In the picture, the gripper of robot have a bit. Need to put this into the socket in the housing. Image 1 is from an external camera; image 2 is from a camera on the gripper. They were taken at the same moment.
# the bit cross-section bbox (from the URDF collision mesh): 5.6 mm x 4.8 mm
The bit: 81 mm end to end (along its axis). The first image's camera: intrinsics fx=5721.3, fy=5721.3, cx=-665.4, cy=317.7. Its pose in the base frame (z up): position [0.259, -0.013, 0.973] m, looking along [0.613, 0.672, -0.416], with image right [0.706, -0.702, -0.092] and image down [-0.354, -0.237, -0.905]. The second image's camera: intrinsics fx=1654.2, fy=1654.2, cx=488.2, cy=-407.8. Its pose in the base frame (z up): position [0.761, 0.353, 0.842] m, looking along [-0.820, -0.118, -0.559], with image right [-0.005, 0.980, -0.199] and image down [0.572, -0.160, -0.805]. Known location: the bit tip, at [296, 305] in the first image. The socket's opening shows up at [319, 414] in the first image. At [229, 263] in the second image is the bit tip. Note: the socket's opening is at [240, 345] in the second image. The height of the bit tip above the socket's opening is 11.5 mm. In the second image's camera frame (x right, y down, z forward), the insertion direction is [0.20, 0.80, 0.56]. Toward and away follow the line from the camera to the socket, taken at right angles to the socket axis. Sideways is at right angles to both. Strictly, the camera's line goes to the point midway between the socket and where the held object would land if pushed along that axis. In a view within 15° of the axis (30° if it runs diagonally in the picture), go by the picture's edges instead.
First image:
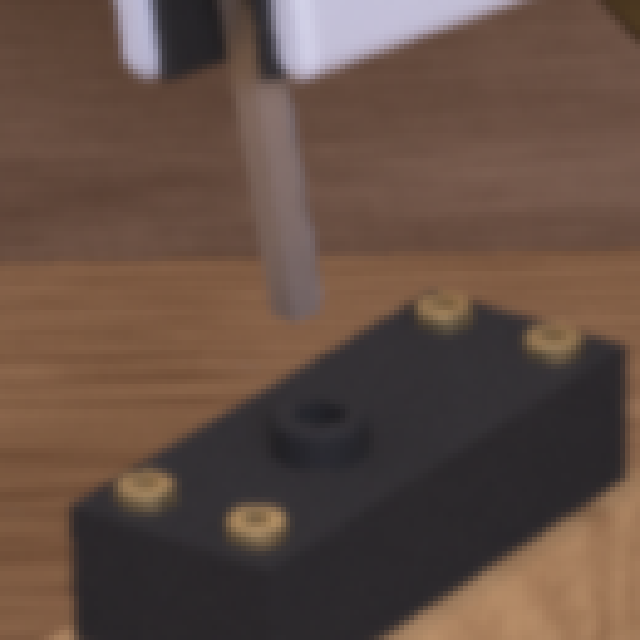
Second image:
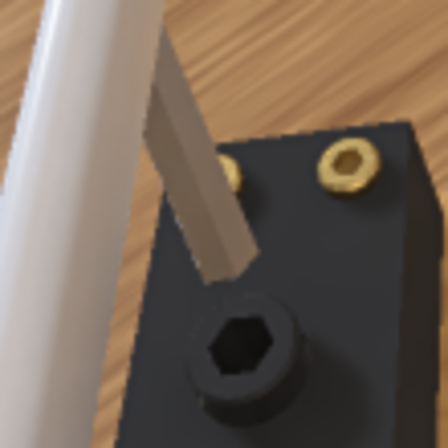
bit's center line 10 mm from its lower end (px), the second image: [186, 161]
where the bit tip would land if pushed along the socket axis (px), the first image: [299, 408]
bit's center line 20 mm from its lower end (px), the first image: [273, 163]
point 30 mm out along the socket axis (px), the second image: [129, 128]
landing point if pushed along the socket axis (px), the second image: [268, 341]
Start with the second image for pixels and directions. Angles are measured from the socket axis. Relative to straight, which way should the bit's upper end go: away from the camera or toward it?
Its upper end should go toward the camera.
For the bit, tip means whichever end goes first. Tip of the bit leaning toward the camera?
Yes
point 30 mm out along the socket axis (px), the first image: [313, 142]
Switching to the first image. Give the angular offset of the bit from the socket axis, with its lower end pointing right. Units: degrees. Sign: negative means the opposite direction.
5.5
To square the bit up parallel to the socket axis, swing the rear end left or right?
right
